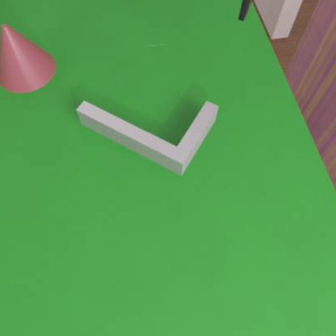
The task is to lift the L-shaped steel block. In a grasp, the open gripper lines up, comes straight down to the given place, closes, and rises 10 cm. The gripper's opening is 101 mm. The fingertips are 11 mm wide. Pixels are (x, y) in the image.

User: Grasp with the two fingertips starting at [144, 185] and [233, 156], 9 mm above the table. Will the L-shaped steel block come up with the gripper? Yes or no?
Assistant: No
